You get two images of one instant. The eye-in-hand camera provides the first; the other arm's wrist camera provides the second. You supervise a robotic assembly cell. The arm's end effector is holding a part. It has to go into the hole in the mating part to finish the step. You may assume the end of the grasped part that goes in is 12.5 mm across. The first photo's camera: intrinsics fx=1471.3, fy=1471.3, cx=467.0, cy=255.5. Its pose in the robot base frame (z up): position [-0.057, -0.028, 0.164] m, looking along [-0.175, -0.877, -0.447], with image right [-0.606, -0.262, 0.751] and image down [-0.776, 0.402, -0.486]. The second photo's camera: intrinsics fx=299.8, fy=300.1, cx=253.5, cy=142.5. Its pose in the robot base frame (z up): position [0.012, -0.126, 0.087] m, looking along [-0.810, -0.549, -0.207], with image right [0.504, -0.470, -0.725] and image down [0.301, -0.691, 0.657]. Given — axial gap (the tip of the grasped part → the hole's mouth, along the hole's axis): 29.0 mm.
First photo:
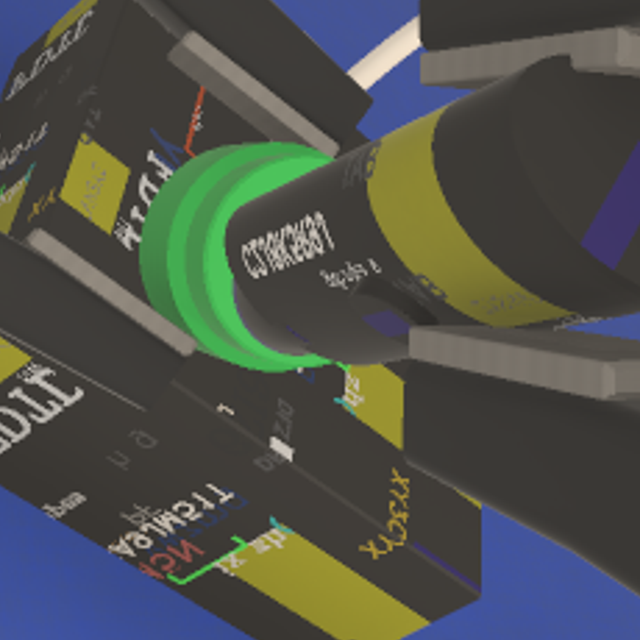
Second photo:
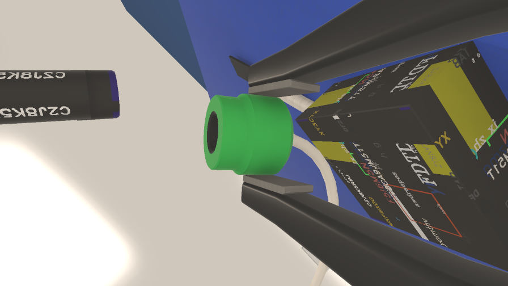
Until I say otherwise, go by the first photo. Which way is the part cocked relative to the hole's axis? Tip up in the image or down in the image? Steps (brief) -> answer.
Tip at (293, 290)
50 mm back along its center line: (569, 200)
If it were straight, that would be at (571, 345)
The difference has a component of 143.2 px up in the image
At about 15.62 px/mm, that's 143.2 / 15.62 = 9.2 mm
Its back end leans asin(9.2 / 50) = 11° that way, so its tip points down in the image
So: Down
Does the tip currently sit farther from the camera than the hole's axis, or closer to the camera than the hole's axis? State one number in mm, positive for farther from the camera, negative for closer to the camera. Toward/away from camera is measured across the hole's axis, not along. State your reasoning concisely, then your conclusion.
The first photo: tip at (293, 290), hole at (308, 261)
The second photo: tip at (116, 94), hole at (212, 132)
Let g be the gap along the axis, d the offset away from the first photo's camera, and s the offset downward in the first photo
s ≈ 3.2 mm
In the first photo it looks -0.9 mm out along the axis: 0.37 g + 0.93 d - 0.02 s = -0.9
In the second photo it looks 25.6 mm out along the axis: 0.97 g + 0.23 d + 0.12 s = 25.6
Solving: g = 28.9 mm, d = -12.4 mm
So: -12.4
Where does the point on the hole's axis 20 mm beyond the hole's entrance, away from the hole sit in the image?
(378, 271)
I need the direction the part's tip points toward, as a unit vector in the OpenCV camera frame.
[-0.46, 0.14, 0.88]
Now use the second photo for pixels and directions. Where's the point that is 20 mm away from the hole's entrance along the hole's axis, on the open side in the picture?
(148, 128)
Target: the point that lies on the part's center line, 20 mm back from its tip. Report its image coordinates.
(22, 97)
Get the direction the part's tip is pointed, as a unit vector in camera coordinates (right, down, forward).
[0.87, -0.11, 0.48]
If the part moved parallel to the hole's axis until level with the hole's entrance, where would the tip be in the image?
(221, 104)
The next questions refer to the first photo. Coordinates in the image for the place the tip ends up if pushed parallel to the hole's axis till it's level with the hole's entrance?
(201, 271)
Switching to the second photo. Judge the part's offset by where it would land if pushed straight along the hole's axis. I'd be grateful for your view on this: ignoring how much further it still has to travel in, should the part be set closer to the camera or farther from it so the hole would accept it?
farther
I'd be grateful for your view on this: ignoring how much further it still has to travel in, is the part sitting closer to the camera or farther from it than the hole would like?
closer
